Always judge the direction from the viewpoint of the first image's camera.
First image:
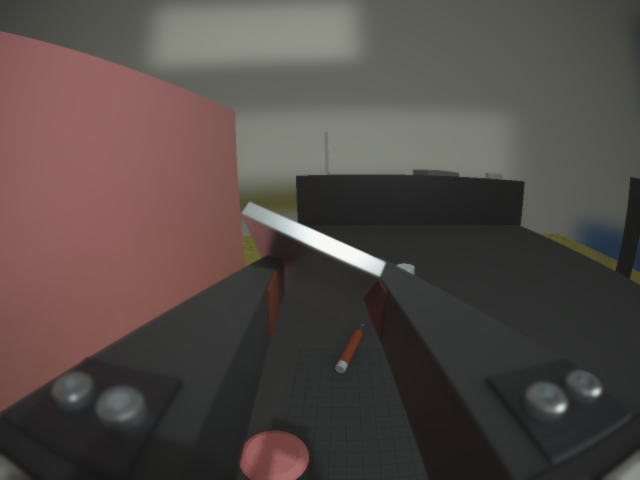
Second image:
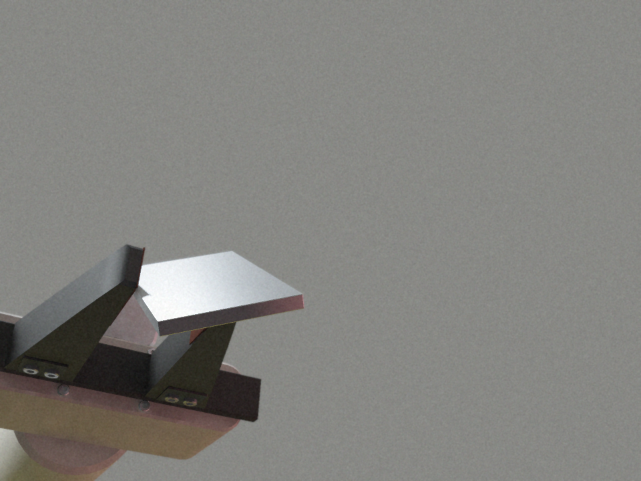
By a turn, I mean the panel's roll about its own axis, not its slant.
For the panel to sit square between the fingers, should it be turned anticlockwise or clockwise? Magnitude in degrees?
24.9° anticlockwise
